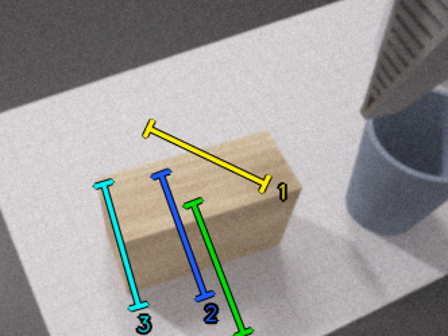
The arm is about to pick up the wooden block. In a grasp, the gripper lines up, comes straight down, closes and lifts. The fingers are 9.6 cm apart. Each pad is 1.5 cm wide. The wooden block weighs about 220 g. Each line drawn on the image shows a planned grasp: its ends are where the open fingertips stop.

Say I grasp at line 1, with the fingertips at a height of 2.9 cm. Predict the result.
A finger hits the wooden block on the way in.
